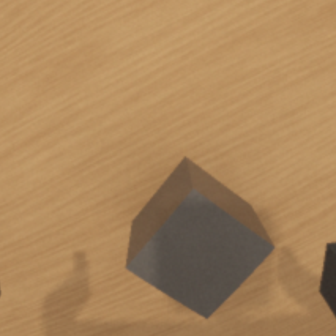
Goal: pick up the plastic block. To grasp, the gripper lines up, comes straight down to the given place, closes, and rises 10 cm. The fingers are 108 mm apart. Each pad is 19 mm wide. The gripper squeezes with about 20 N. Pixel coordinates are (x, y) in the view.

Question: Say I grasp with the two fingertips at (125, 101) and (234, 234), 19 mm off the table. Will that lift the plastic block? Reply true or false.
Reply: false
